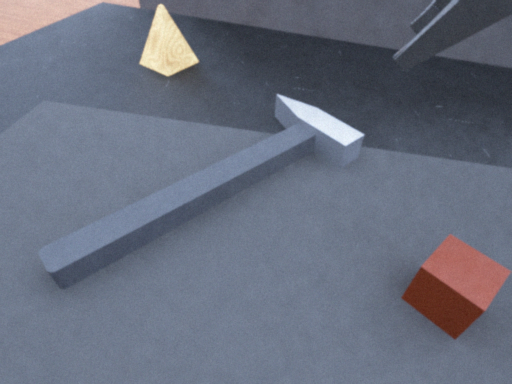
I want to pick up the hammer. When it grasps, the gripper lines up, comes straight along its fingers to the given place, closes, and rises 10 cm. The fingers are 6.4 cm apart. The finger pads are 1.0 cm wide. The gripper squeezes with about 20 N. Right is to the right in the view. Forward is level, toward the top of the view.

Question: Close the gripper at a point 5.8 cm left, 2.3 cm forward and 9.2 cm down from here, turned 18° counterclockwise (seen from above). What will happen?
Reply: It slips out of the fingers as they lift.
